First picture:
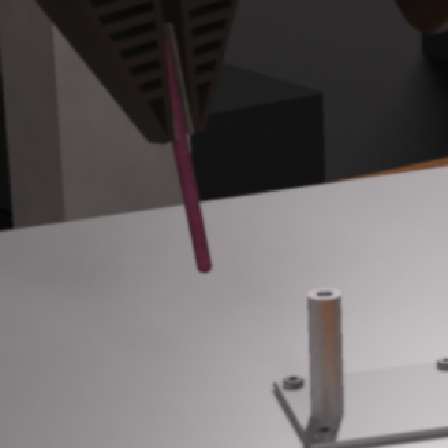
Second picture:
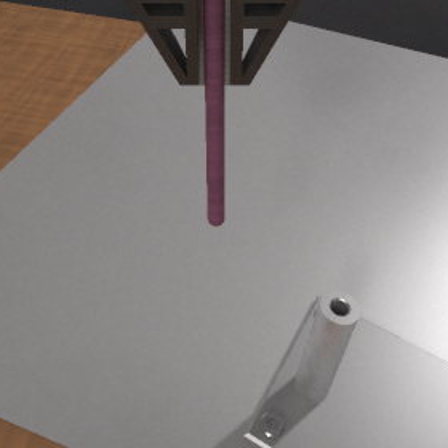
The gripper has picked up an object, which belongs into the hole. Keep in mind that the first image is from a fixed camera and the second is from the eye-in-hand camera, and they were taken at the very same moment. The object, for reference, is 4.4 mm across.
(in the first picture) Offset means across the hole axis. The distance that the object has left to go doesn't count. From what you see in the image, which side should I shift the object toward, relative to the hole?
The right
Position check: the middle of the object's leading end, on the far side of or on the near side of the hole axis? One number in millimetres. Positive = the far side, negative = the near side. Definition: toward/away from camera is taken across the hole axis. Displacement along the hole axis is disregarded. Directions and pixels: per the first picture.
-10
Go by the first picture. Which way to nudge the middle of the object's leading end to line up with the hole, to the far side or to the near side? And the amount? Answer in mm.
Far side, 10 mm
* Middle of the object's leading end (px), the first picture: (205,273)
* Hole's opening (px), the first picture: (324,293)
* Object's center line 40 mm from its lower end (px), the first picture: (178,137)
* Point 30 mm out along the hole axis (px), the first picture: (321,195)
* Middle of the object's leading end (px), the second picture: (216,224)
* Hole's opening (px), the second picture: (340,307)
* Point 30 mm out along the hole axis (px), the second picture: (370,222)
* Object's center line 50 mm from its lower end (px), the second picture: (214,37)
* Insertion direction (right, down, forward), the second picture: [-0.10, 0.80, 0.59]
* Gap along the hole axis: 11 mm
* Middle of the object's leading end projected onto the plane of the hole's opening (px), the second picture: (212,253)
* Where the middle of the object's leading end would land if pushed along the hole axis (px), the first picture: (207,310)
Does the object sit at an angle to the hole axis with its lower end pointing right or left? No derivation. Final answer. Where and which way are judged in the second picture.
Right
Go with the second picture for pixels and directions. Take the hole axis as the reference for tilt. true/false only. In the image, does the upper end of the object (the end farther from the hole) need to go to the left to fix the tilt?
false
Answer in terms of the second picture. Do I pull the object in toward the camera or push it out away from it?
Pull it in toward the camera, 6 mm.
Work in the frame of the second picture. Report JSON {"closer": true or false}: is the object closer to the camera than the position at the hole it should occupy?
{"closer": false}
